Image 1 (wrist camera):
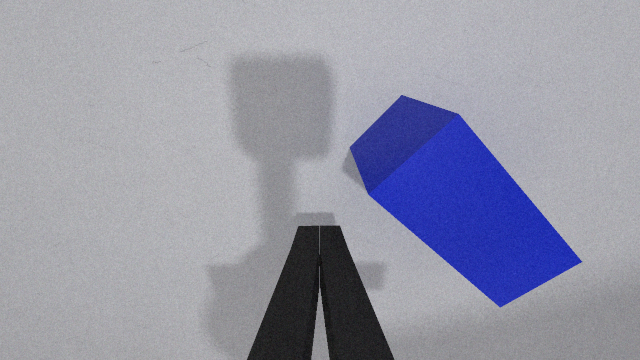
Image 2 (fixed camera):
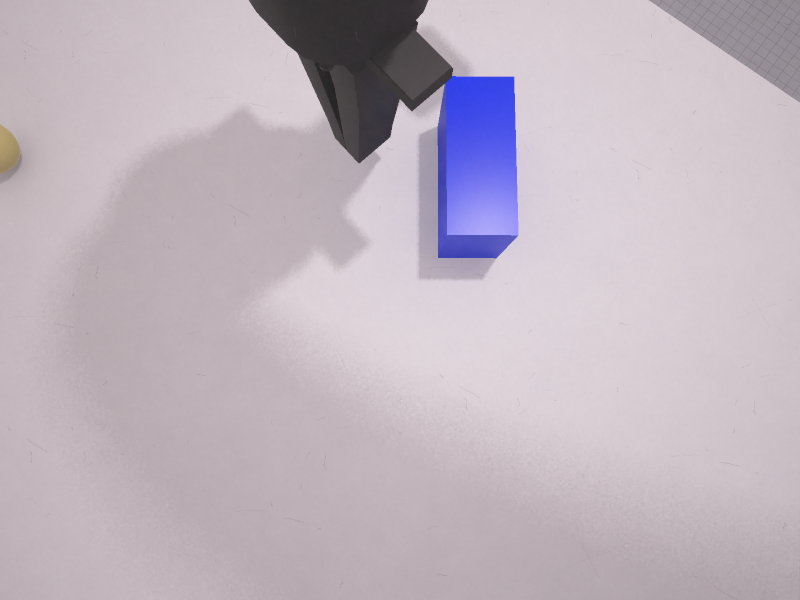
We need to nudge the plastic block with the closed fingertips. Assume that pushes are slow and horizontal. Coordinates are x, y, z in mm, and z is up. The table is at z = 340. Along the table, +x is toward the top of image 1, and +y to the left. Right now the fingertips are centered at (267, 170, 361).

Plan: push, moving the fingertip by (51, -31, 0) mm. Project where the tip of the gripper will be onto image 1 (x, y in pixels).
(395, 145)

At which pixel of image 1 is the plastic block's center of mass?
(448, 196)

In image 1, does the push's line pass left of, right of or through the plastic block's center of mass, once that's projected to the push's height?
Left of it

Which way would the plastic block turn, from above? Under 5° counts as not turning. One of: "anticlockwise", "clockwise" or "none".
clockwise
